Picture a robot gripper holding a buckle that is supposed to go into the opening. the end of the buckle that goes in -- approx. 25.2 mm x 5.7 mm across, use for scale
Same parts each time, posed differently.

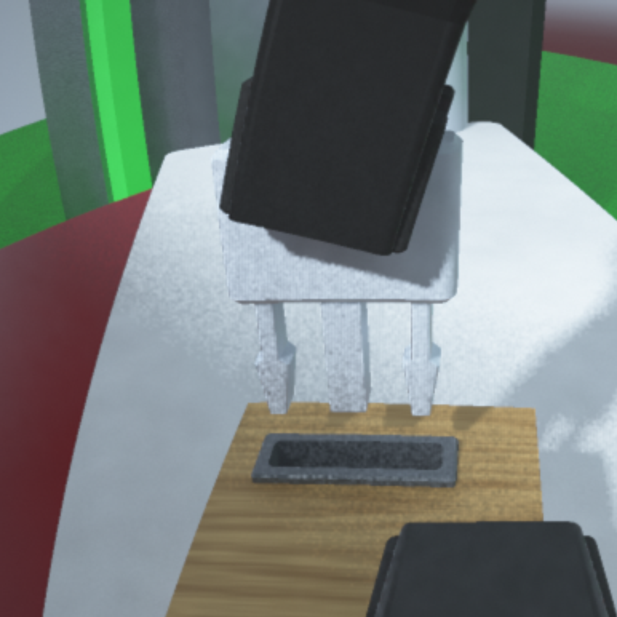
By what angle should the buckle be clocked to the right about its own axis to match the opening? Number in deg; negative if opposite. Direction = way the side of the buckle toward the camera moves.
0.0

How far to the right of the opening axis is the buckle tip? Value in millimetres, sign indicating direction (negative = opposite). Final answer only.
0.0

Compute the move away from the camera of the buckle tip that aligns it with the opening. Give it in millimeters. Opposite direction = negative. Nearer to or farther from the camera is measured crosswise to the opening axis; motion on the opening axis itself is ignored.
0.0

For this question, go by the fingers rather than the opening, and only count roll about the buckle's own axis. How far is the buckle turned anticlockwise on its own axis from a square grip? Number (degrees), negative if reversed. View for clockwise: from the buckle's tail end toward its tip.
0.0
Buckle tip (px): [351, 403]

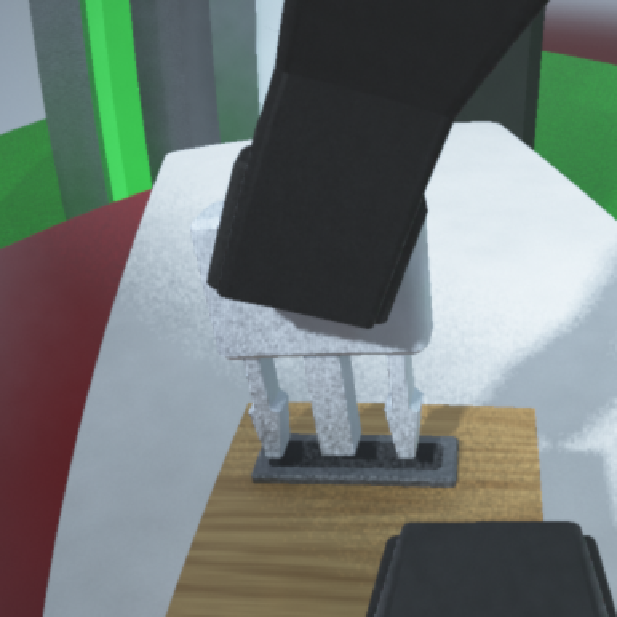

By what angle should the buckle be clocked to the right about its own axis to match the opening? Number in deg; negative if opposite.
3.0

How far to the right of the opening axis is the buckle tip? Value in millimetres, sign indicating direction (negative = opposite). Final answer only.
-1.9

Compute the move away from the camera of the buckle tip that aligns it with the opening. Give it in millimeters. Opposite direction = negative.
-1.3

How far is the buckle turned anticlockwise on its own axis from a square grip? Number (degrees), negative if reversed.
-11.2
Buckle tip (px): [342, 445]

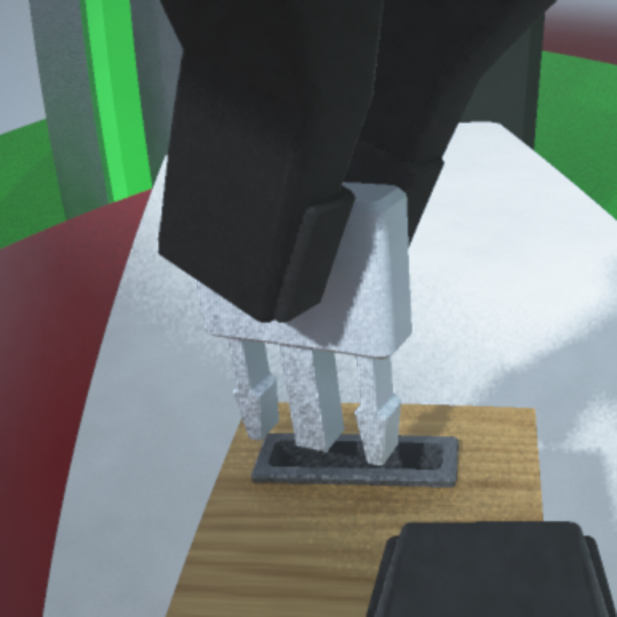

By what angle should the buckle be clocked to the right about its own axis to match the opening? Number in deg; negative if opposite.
18.6

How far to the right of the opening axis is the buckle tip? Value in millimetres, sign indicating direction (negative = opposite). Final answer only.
-4.9

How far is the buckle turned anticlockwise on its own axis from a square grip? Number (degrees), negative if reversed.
7.8
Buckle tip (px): [321, 440]

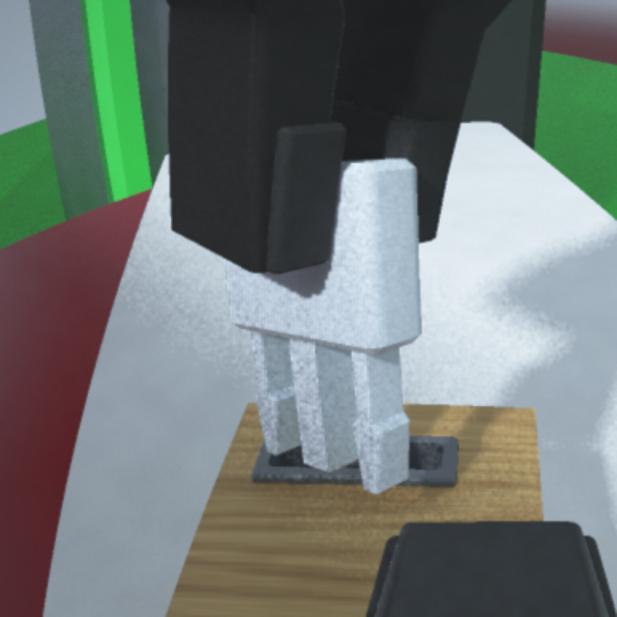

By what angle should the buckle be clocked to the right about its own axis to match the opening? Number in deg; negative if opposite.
39.2

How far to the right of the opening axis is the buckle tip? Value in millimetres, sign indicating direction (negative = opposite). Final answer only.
-3.3

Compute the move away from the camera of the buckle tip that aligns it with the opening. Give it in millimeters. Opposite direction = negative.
11.5

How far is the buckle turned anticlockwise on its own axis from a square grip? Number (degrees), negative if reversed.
0.0
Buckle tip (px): [333, 463]
